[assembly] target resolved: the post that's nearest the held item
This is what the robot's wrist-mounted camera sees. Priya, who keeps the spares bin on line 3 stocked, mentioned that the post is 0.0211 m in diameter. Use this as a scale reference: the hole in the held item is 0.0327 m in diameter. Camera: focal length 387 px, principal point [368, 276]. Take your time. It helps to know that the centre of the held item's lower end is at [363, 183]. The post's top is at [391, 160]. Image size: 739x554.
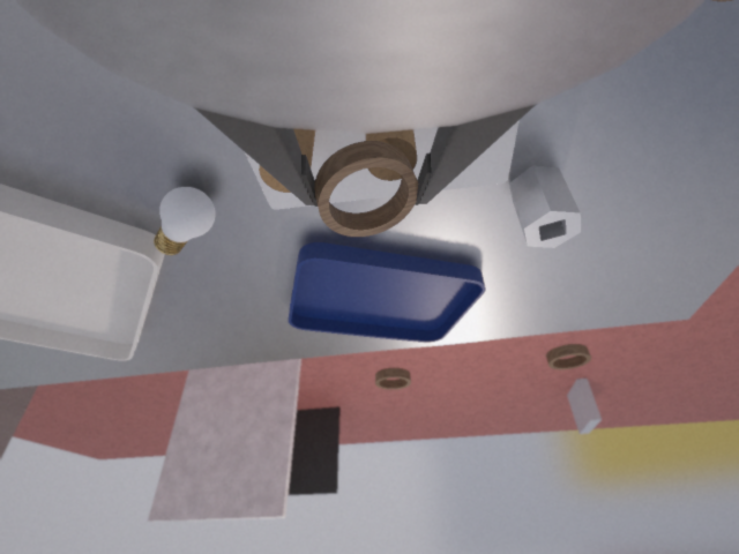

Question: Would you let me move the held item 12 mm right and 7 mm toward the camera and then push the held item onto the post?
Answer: Not yet. Tilt the held item's back end 13° left, pivoting on its leading end. Then make that move, and guide it straight on.
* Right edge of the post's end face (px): [417, 159]
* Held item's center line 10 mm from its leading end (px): [369, 200]
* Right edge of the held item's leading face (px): [410, 174]
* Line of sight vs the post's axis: 37°
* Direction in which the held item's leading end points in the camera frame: [-0.23, -0.79, 0.57]
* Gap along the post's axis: 5 mm
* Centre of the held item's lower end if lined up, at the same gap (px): [391, 167]
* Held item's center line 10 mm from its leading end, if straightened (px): [363, 200]
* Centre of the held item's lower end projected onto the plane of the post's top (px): [363, 176]
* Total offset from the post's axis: 14 mm
